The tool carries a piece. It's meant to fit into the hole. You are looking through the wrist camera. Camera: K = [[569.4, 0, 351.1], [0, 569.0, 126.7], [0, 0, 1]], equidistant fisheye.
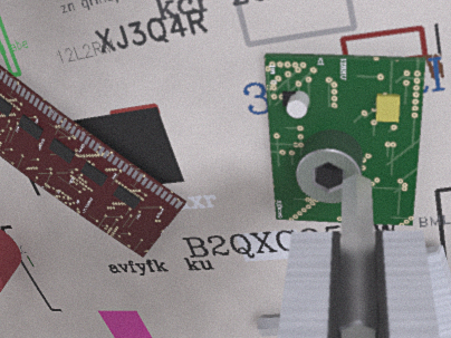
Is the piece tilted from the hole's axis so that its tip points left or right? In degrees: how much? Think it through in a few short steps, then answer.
Tip at [356, 186]
50 mm back along its center line: [358, 325]
If it were straight, that would be at [343, 328]
The difference has a component of 14.4 px right
At about 5.04 px/mm, that's 14.4 / 5.04 = 2.9 mm
Its tail end leans asin(2.9 / 50) = 3° that way, so its tip points left
Final answer: Left, 3 degrees

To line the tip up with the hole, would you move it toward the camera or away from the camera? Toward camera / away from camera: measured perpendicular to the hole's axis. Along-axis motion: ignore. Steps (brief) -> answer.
Tip at [356, 186], hole at [328, 177]
Gap along the axis ≈ 9.1 mm
Pushed straight in, it lands at [358, 167]
Its miss has a component of 14.1 px toward the camera
Scale that way ≈ 2.92 px/mm
Offset = 14.1 / 2.92 = 4.8 mm
Final answer: Away

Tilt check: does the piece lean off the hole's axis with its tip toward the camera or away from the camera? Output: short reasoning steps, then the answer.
Tip at [356, 186]
50 mm back along its center line: [358, 325]
If it were straight, that would be at [343, 328]
The difference has a component of 4.8 px toward the camera
At about 3.22 px/mm, that's 4.8 / 3.22 = 1.5 mm
Its tail end leans asin(1.5 / 50) = 2° that way, so its tip points away from the camera
Final answer: Away

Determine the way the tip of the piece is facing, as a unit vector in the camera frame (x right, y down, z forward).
[0.00, -0.47, 0.88]

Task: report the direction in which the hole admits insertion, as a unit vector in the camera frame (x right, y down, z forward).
[0.06, -0.49, 0.87]

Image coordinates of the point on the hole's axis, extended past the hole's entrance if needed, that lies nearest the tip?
[325, 196]
